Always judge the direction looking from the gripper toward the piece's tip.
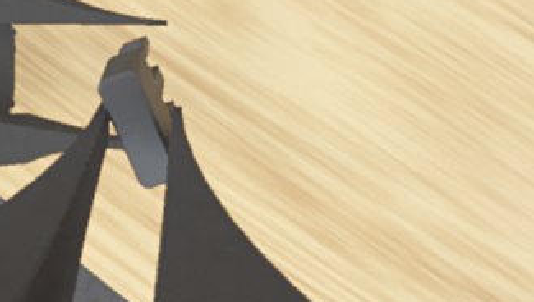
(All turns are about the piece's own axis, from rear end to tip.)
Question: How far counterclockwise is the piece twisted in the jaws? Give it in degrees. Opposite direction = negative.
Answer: 24
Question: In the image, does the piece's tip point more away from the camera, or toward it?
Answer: Away
